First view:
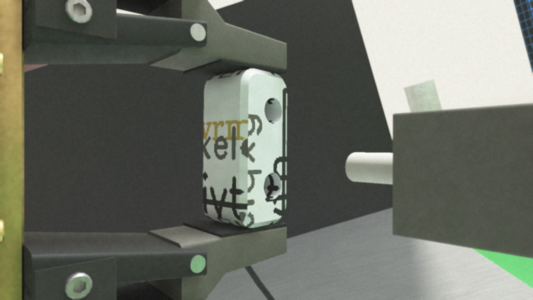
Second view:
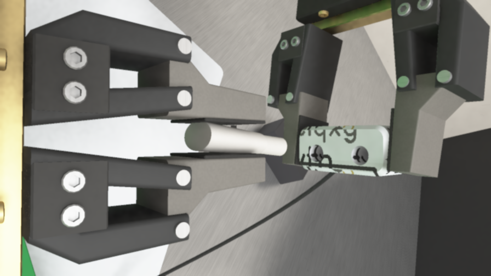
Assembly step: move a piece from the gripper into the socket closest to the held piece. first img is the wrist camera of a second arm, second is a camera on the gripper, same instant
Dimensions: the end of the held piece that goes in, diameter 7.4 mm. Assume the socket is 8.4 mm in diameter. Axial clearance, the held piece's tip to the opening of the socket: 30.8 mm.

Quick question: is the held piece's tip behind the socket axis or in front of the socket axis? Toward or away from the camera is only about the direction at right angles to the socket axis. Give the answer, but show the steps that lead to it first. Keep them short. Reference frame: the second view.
The second view: tip at (280, 146), socket at (316, 153)
The first view: tip at (353, 166), socket at (272, 185)
Let g be the gap along the axis, d the offset away from the second view's camera, and s the offset downward in the second view
s ≈ -3.1 mm
In the second view it looks 14.2 mm out along the axis: 0.64 g + 0.77 d + 0.01 s = 14.2
In the first view it looks -6.7 mm across the axis (down is positive): 0.99 d - 0.16 s = -6.7
Solving: g = 31.0 mm, d = -7.3 mm
Answer: in front
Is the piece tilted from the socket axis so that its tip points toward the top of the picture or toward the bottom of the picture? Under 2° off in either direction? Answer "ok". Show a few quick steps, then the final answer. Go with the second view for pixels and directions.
Tip at (280, 146)
30 mm back along its center line: (221, 139)
If it were straight, that would be at (221, 147)
The difference has a component of 8.3 px toward the top of the picture
At about 2.77 px/mm, that's 8.3 / 2.77 = 3.0 mm
Its tail end leans asin(3.0 / 30) = 6° that way, so its tip points toward the bottom of the picture
Answer: down
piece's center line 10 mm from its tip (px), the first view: (388, 168)
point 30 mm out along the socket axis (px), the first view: (357, 193)
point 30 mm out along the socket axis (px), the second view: (270, 154)
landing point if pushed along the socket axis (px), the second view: (328, 146)
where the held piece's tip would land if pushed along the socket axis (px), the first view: (265, 163)
